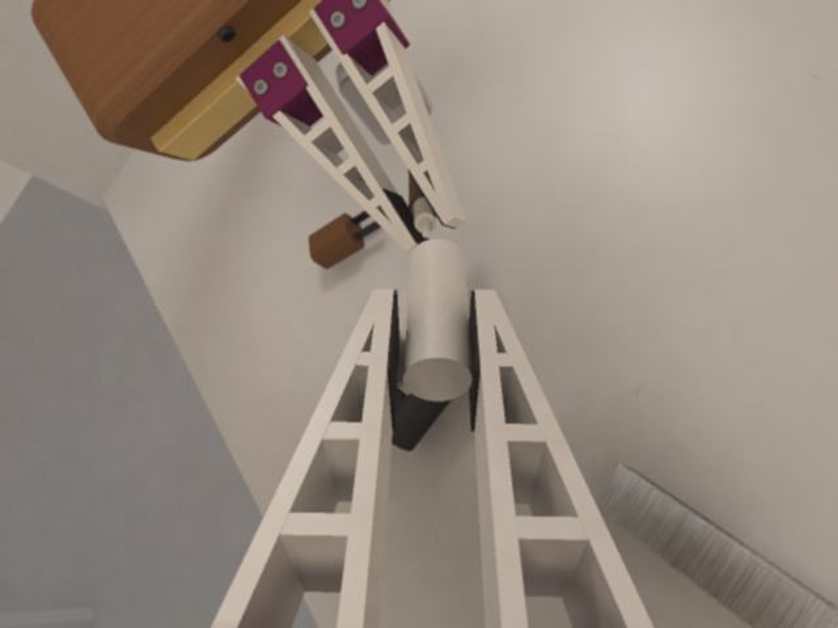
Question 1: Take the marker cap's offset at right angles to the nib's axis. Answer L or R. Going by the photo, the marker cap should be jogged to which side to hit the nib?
L
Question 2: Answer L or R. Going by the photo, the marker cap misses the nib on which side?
R
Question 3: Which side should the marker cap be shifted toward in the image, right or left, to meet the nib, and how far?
Left, 2.1 mm
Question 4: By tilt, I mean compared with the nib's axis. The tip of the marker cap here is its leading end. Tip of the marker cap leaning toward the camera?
Yes
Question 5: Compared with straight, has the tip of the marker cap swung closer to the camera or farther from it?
closer
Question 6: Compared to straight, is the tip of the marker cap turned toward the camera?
Yes
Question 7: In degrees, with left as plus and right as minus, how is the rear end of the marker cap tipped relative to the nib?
+4°
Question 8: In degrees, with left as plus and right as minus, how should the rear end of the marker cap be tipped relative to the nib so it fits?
-4°
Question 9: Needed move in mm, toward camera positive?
-6.6 mm
